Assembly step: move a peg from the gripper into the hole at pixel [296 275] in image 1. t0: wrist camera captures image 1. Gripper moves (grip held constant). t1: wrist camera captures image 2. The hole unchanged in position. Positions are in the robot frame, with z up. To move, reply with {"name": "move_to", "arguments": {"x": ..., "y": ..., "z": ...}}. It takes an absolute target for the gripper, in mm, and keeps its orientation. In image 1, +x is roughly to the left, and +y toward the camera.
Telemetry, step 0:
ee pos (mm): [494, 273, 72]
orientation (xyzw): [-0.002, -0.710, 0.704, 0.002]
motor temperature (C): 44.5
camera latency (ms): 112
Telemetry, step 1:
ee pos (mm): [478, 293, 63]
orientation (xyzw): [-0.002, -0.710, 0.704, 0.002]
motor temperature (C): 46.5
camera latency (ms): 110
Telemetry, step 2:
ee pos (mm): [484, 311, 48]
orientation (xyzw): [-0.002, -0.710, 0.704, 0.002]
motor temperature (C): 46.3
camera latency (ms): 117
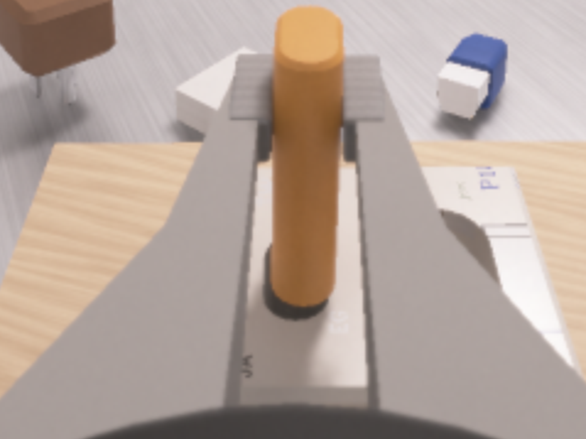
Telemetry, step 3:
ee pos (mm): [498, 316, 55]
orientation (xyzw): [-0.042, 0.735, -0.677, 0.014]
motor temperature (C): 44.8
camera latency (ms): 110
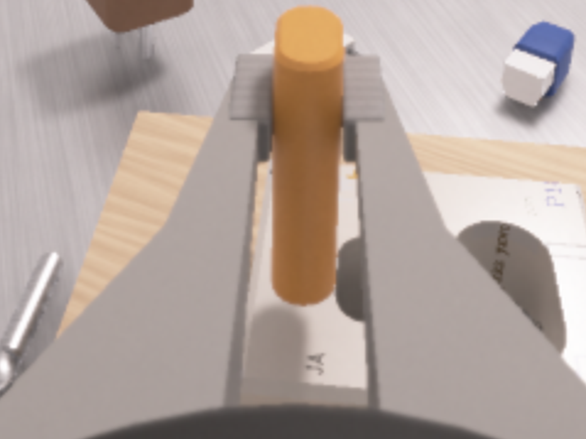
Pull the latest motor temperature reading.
44.8 C
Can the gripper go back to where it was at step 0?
{"name": "move_to", "arguments": {"x": 494, "y": 273, "z": 72}}
